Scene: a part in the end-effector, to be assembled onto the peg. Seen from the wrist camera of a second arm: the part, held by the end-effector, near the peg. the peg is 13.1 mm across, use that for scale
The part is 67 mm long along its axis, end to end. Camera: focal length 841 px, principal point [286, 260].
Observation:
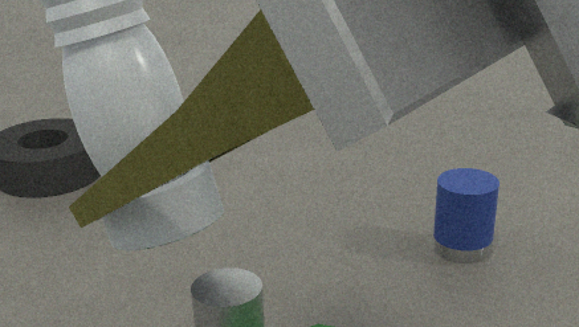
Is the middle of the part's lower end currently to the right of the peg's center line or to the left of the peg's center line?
left

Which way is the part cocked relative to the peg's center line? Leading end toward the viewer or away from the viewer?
toward

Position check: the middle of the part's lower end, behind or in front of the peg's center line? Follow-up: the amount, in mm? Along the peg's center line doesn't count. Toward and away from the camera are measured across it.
behind, 10.9 mm

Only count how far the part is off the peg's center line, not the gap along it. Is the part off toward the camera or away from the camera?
away from the camera

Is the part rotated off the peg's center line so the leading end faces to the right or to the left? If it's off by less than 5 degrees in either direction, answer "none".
right

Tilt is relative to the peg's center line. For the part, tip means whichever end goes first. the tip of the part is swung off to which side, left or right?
right

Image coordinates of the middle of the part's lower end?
[168, 226]

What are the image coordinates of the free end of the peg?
[226, 286]

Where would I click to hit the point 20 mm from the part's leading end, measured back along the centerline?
[133, 124]

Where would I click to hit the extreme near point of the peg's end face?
[229, 306]

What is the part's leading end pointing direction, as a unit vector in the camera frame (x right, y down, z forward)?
[0.26, 0.90, 0.35]

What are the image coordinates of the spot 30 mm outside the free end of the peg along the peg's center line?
[214, 133]

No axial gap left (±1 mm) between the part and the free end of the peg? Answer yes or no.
no

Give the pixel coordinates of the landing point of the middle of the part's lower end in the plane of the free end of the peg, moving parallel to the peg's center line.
[172, 261]

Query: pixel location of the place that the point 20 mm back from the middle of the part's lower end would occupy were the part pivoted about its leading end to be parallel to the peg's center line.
[156, 126]
